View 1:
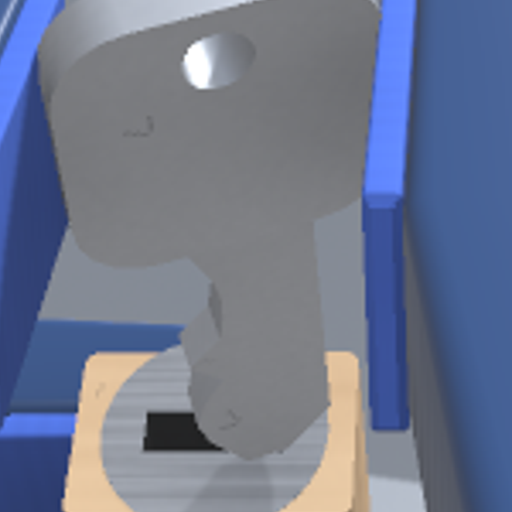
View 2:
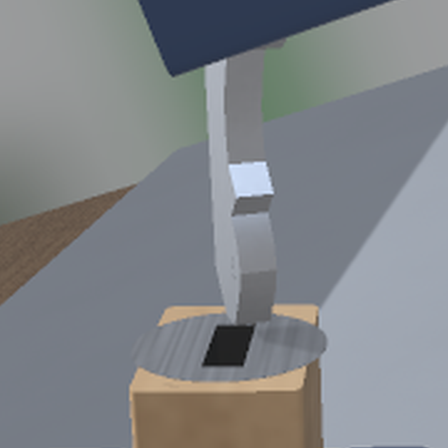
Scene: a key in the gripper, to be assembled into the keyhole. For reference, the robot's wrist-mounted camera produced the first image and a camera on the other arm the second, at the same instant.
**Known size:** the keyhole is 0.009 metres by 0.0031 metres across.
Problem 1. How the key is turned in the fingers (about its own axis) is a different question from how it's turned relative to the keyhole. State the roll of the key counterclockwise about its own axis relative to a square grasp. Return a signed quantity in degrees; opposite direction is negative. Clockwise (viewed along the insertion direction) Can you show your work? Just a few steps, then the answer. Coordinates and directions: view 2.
Across its tip, its midline runs from (230, 320) to (266, 315)
Square in the fingers, that would run from (230, 318) to (266, 317)
So it's rolled about 20° counterclockwise
Answer: +20
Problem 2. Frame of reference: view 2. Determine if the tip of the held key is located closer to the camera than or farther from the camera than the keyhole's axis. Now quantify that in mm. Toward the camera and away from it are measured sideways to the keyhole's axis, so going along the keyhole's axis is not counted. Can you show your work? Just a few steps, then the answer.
View 2: tip at (248, 317), keyhole at (229, 345)
View 1: tip at (261, 437), keyhole at (214, 431)
Let g be the gap along the axis, d the offset away from view 2's camera, and s the offset to the right in view 2
s ≈ 1.5 mm
In view 2 it looks 2.0 mm out along the axis: 0.94 g + 0.35 d = 2.0
In view 1 it looks 2.9 mm across the axis (right is positive): 1.0 d - 0.09 s = 2.9
Solving: g = 1.0 mm, d = 3.0 mm
Answer: Farther, 3.0 mm
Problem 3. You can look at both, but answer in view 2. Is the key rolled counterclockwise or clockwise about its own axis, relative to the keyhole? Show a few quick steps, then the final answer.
Across its tip, its midline runs from (230, 320) to (266, 315)
Matched to the keyhole, that would run from (230, 318) to (266, 317)
So it's rolled about 20° counterclockwise
Answer: Counterclockwise
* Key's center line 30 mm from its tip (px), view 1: (220, 116)
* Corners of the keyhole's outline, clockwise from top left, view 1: (147, 411), (286, 410), (283, 452), (142, 452)
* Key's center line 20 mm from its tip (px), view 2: (235, 59)
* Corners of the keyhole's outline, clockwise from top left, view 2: (216, 325), (256, 324), (243, 367), (200, 367)
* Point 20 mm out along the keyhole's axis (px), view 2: (215, 82)
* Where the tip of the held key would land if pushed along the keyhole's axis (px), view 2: (249, 330)
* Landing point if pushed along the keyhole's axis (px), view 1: (262, 446)
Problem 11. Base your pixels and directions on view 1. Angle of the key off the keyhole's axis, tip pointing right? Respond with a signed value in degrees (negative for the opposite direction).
0
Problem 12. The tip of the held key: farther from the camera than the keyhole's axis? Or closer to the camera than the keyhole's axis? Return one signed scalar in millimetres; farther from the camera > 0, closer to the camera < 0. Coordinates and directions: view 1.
-1.7
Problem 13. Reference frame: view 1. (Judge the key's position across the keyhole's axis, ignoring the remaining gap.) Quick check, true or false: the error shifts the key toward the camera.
True
